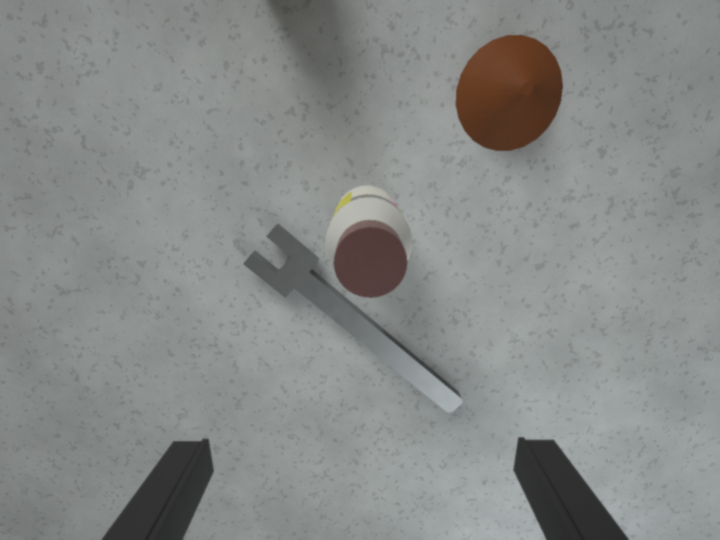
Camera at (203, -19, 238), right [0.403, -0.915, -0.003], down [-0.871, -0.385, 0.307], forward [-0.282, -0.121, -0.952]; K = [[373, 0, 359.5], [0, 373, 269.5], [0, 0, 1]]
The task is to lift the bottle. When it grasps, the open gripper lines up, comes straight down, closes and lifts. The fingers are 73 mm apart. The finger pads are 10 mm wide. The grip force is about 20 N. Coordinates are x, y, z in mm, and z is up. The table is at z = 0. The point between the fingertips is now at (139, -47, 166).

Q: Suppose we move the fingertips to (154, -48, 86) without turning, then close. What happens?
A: A finger catches its edge, and pushes it aside.

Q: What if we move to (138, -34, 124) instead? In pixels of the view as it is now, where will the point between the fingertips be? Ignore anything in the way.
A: (325, 350)

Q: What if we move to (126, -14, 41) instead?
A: (298, 279)

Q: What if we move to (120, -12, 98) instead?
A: (265, 333)
